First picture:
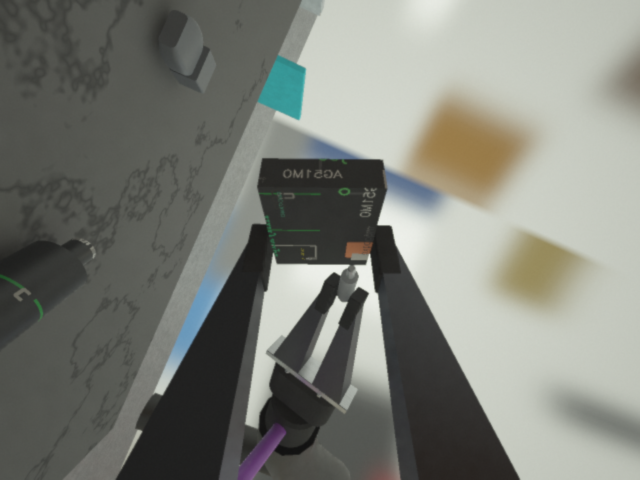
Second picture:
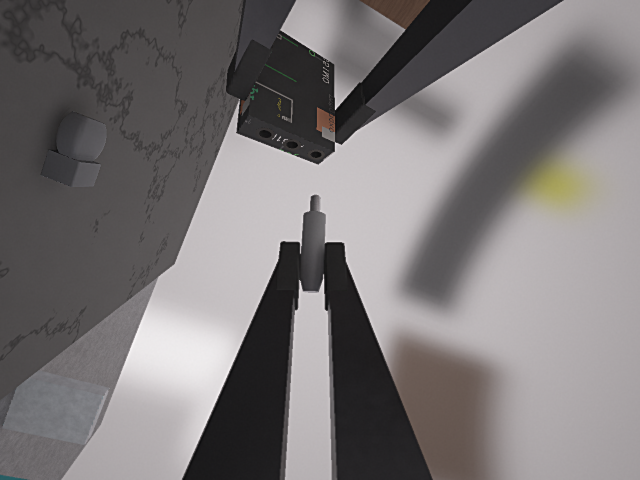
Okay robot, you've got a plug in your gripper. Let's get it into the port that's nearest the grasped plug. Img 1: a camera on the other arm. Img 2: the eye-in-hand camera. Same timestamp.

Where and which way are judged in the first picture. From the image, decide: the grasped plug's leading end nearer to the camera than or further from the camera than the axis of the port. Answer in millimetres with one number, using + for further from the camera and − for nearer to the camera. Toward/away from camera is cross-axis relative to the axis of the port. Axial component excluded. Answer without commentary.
3
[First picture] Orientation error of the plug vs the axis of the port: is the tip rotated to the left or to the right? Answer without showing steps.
Right
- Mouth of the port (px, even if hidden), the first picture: (352, 253)
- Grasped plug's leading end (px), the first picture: (352, 268)
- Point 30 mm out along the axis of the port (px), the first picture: (348, 276)
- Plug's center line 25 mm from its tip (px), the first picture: (347, 284)
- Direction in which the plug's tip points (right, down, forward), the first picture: [0.03, -0.54, -0.84]
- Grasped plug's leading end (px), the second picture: (315, 196)
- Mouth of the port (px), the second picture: (316, 154)
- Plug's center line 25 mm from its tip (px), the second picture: (313, 241)
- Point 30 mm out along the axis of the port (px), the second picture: (315, 205)
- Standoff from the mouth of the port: 23 mm
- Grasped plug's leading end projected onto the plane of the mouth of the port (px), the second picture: (316, 158)
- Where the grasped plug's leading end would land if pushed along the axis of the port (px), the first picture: (355, 248)
